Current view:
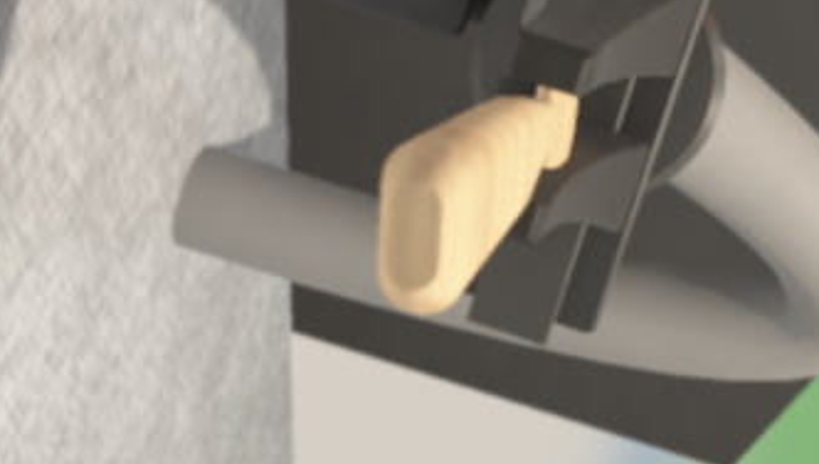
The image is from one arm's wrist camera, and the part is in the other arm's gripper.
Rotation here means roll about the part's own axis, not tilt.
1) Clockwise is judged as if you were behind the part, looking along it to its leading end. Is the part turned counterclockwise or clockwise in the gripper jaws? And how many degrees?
13° clockwise
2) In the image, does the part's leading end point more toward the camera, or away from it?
toward
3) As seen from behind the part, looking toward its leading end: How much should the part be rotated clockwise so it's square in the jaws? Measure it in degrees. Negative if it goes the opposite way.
-13
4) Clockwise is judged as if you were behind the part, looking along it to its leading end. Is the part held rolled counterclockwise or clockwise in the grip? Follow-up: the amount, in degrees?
13° clockwise
